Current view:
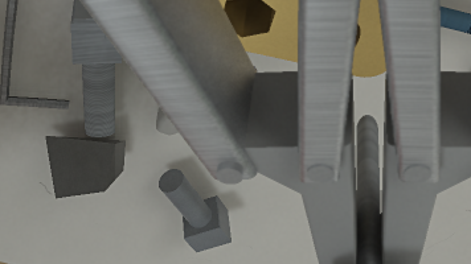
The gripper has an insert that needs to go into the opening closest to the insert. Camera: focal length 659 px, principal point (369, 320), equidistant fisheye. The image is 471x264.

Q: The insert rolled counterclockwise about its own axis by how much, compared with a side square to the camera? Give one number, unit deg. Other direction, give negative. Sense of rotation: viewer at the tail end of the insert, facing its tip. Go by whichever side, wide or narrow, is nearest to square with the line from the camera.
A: 0

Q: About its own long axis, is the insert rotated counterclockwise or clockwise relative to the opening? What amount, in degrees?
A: counterclockwise, 20°

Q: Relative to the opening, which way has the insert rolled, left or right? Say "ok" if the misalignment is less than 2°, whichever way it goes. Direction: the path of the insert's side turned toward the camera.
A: left

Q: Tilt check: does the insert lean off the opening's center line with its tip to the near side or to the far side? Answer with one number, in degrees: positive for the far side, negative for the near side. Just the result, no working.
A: 0

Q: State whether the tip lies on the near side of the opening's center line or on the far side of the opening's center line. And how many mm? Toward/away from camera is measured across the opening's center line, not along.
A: far side, 4.5 mm

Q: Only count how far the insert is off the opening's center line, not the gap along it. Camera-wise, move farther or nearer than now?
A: Nearer
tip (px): (367, 131)
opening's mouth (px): (345, 39)
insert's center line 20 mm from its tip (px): (368, 192)
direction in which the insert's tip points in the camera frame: [-0.01, -0.90, 0.43]
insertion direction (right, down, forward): [-0.01, -0.90, 0.43]
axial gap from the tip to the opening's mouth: 32.0 mm
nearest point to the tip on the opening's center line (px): (344, 119)
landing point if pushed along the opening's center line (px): (366, 50)
